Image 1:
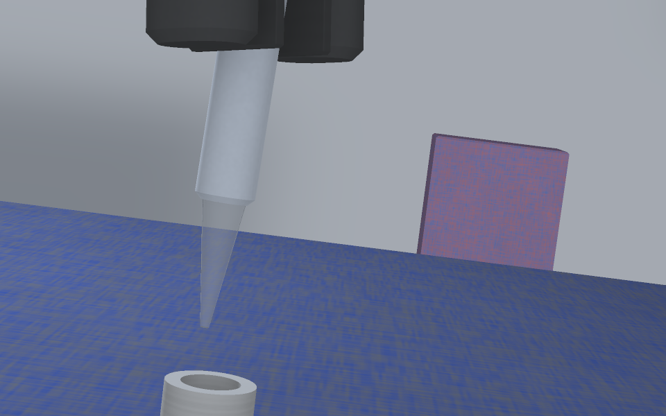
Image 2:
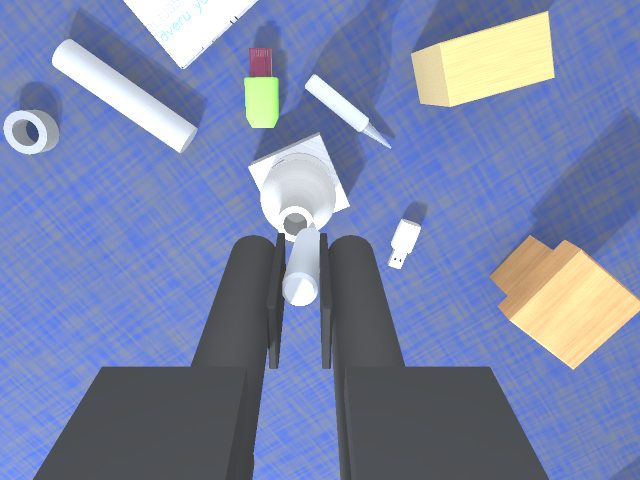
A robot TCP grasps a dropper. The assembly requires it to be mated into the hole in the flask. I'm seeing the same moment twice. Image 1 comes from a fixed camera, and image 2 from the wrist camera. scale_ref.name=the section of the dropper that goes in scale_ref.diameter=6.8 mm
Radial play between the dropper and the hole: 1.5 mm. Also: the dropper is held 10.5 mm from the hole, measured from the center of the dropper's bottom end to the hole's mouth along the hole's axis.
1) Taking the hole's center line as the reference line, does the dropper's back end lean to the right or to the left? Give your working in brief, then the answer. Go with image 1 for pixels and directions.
Tip at [204, 327]
30 mm back along its center line: [234, 137]
If it were straight, that would be at [226, 136]
The difference has a component of 7.8 px to the right
At about 6.51 px/mm, that's 7.8 / 6.51 = 1.2 mm
Its back end leans asin(1.2 / 30) = 2° that way, so its tip points to the left
So: Right
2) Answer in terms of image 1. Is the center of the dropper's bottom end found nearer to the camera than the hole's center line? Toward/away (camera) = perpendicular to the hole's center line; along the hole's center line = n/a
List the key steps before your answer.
Image 1: tip at [204, 327], hole at [210, 382]
Image 2: tip at [312, 223], hole at [295, 224]
Let g be the gap along the axis, d the offset away from image 1's camera, and s the offset to the right in image 1
s ≈ -2.0 mm
In image 1 it looks 8.4 mm out along the axis: 0.97 g + 0.24 d = 8.4
In image 2 it looks 6.7 mm across the axis (right is positive): -0.69 d - 0.73 s = 6.7
Solving: g = 10.5 mm, d = -7.6 mm
So: Yes
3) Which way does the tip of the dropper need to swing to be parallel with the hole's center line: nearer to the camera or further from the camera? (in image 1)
Further
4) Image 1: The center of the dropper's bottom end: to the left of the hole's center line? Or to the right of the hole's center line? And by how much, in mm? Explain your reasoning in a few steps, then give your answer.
Tip at [204, 327], hole at [210, 382]
Gap along the axis ≈ 10.5 mm
Pushed straight in, it lands at [196, 392]
Its miss has a component of 12.7 px to the left
Scale that way ≈ 6.28 px/mm
Offset = 12.7 / 6.28 = 2.0 mm
So: 2.0 mm left
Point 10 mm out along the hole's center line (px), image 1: [217, 322]
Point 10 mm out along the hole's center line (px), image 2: [294, 231]
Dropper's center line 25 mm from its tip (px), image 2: [308, 244]
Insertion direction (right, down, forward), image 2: [0.00, -0.32, 0.95]
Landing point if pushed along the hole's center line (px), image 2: [312, 216]
